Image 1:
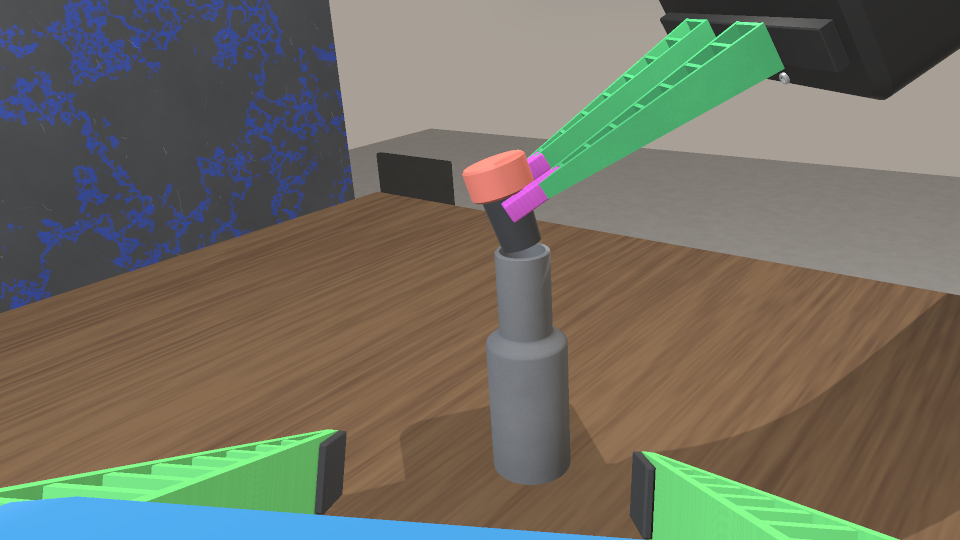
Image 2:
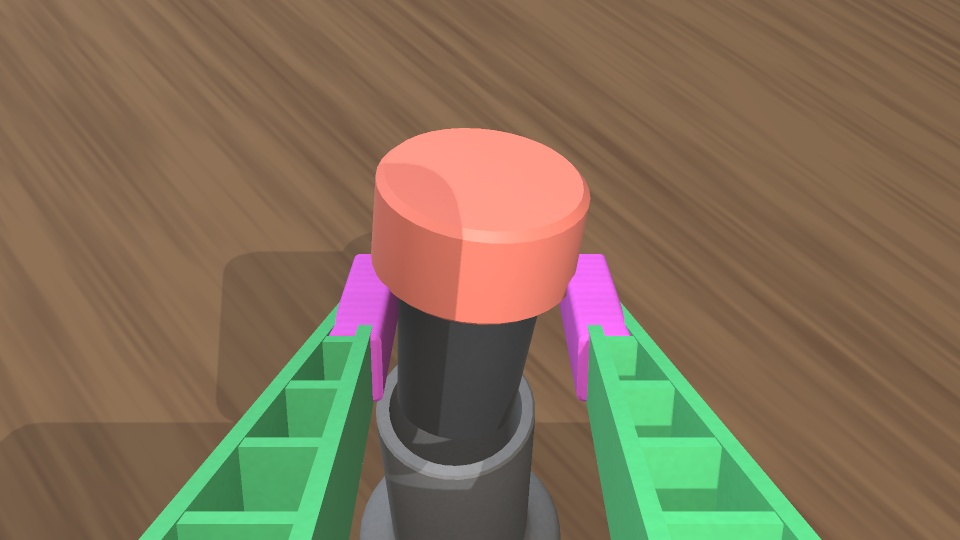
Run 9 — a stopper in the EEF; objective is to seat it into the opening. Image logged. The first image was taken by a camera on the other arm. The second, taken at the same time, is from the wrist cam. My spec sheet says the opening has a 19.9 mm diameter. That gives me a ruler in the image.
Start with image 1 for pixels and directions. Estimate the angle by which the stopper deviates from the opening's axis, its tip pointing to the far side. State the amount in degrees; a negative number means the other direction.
-3
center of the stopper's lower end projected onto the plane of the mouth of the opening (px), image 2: (456, 406)
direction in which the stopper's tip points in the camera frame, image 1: [0.34, 0.90, 0.28]
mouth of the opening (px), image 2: (455, 406)
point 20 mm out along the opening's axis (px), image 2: (452, 327)
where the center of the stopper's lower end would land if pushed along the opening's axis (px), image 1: (522, 250)
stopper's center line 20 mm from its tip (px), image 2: (470, 288)
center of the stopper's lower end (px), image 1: (522, 244)
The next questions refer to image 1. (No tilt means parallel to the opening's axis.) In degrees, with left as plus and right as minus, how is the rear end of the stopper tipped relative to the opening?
+16°
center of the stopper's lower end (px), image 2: (456, 397)
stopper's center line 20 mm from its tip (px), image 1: (506, 201)
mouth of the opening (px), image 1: (522, 250)
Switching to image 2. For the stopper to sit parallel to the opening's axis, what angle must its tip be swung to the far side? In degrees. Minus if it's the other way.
15
